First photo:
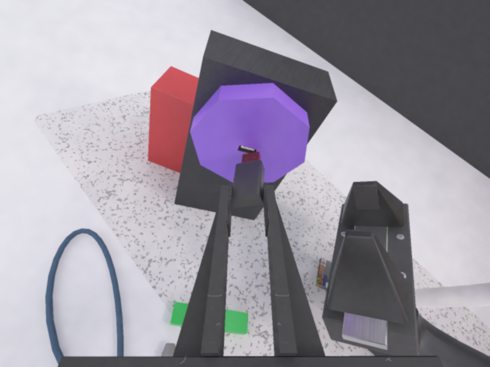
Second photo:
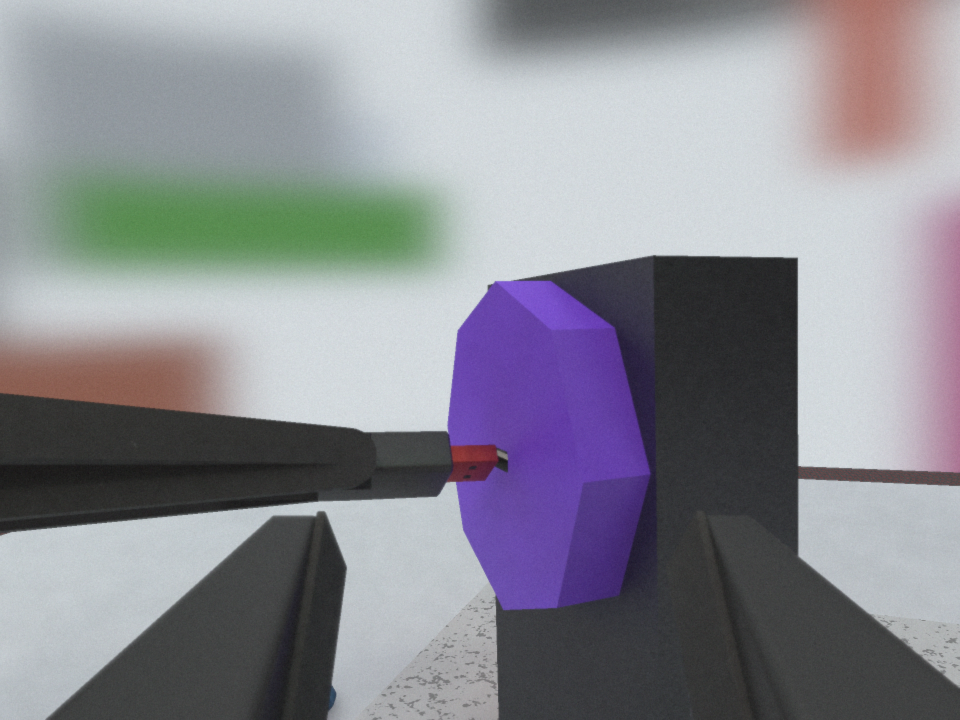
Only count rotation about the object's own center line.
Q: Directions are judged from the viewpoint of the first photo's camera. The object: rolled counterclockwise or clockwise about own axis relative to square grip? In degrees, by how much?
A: Counterclockwise, 16°
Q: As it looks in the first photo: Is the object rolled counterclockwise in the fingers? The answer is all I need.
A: Yes
